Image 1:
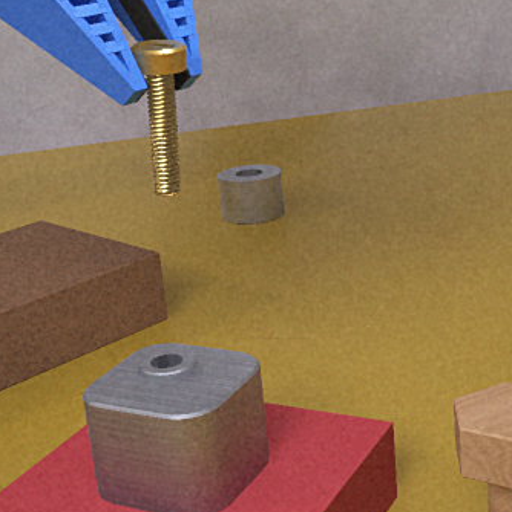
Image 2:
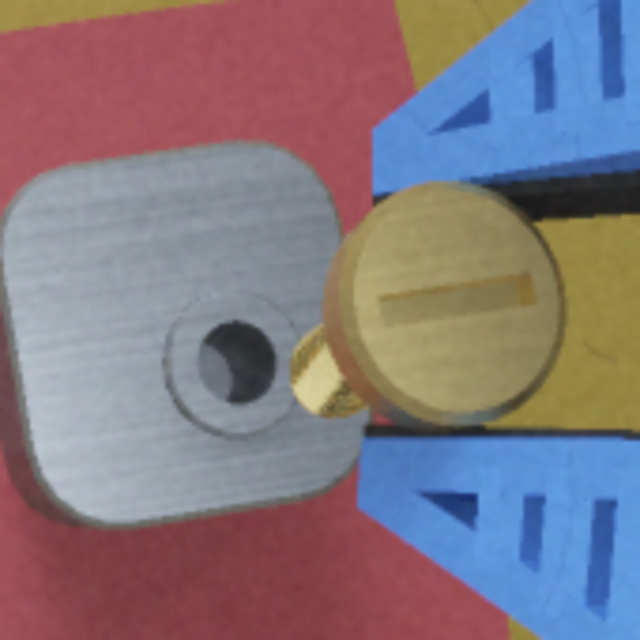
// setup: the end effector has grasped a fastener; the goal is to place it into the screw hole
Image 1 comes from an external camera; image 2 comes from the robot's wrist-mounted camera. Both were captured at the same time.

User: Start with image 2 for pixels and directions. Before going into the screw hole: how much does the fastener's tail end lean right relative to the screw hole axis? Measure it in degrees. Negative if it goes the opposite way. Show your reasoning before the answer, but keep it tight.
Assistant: Leading end at (331, 374)
30 mm back along its center line: (450, 304)
If it were straight, that would be at (502, 319)
The difference has a component of 51.4 px left
At about 19.01 px/mm, that's 51.4 / 19.01 = 2.7 mm
Its tail end leans asin(2.7 / 30) = 5° that way, so its leading end points right
So: -5

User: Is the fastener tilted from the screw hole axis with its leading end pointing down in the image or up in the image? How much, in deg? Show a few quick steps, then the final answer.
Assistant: Leading end at (331, 374)
30 mm back along its center line: (450, 304)
If it were straight, that would be at (502, 319)
The difference has a component of 13.5 px up in the image
At about 21.46 px/mm, that's 13.5 / 21.46 = 0.6 mm
Its tail end leans asin(0.6 / 30) = 1° that way, so its leading end points down in the image
So: 1° down

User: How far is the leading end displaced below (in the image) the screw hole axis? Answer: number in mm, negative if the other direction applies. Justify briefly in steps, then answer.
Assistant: Leading end at (331, 374), screw hole at (237, 362)
Gap along the axis ≈ 38.4 mm
Pushed straight in, it lands at (210, 411)
Its miss has a component of 49.4 px down in the image
Scale that way ≈ 11.43 px/mm
Offset = 49.4 / 11.43 = 4.3 mm
So: 4.3

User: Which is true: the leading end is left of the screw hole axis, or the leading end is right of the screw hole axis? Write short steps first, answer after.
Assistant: Leading end at (331, 374), screw hole at (237, 362)
Gap along the axis ≈ 38.4 mm
Pushed straight in, it lands at (210, 411)
Its miss has a component of 28.2 px left
Scale that way ≈ 10.86 px/mm
Offset = 28.2 / 10.86 = 2.6 mm
So: Left
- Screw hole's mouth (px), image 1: (166, 361)
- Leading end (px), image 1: (167, 191)
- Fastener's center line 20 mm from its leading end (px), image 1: (161, 100)
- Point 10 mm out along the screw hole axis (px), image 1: (161, 319)
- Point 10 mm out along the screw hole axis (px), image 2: (264, 351)
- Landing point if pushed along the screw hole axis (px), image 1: (188, 355)

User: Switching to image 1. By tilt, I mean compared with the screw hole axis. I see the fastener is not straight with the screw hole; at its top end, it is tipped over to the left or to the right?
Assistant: It is tipped to the right.

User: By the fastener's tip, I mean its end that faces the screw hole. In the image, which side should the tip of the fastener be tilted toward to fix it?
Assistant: Right
